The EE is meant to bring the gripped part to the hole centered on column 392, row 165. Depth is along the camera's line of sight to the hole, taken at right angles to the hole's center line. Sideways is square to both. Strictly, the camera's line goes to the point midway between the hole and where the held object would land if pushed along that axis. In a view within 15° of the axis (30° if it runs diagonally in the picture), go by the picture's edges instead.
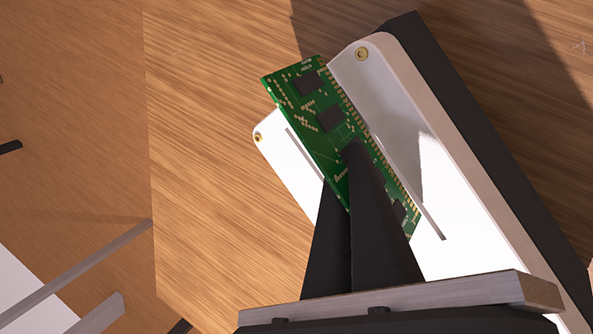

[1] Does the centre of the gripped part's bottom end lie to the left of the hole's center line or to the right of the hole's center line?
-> left

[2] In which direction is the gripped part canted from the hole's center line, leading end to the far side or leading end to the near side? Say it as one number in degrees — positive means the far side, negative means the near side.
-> -1

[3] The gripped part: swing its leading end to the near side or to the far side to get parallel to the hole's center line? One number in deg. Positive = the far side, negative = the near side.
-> 1

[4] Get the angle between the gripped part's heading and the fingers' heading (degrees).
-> 43

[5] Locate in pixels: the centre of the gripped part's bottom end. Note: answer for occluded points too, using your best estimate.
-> [370, 137]

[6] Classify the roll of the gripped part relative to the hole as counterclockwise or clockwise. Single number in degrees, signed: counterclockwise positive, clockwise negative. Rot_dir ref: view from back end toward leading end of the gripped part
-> -2

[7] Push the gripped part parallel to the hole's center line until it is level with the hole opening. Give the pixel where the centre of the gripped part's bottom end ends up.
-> [373, 134]

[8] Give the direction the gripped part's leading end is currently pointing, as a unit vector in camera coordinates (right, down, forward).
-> [0.52, -0.44, 0.73]

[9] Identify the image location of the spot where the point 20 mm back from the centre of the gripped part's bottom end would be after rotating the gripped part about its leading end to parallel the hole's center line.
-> [350, 158]

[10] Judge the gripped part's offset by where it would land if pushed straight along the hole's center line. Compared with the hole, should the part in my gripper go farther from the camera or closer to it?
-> It should go farther from the camera.

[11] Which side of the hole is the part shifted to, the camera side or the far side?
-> The camera side, 5.9 mm.

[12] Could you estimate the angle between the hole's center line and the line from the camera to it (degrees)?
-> 31
